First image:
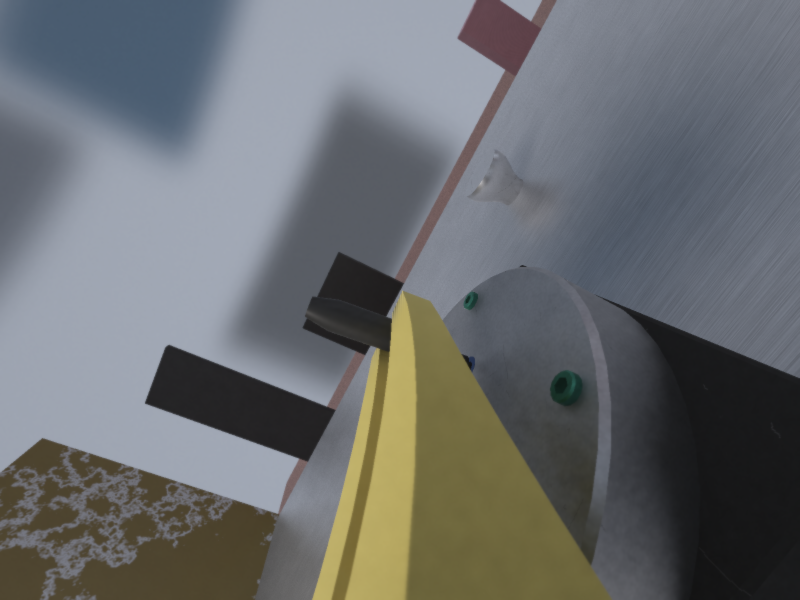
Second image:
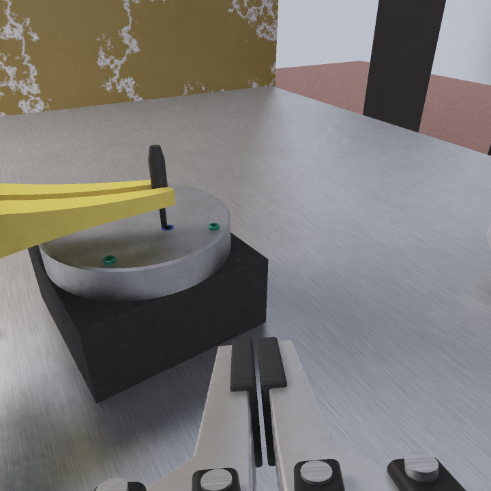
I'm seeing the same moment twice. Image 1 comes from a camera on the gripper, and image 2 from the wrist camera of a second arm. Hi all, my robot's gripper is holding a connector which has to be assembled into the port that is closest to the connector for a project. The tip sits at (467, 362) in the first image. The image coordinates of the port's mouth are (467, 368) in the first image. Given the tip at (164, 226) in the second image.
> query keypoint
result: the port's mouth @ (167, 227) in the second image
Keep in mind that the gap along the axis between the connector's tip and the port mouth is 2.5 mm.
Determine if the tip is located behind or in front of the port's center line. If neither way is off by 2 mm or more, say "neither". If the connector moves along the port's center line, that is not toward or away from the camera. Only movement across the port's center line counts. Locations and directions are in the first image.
In front

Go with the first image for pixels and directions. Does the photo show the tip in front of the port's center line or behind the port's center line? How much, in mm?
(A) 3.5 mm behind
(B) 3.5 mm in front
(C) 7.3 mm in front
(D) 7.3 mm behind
B

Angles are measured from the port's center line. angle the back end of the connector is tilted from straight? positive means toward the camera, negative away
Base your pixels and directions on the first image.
-3°
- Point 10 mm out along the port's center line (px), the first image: (438, 355)
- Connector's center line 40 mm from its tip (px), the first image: (333, 315)
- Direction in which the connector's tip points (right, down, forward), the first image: [0.92, 0.34, 0.17]
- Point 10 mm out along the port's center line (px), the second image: (166, 212)
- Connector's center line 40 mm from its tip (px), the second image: (156, 158)
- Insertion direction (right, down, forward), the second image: [-0.01, 0.86, 0.51]
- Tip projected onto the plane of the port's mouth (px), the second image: (164, 230)
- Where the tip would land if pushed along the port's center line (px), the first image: (474, 365)
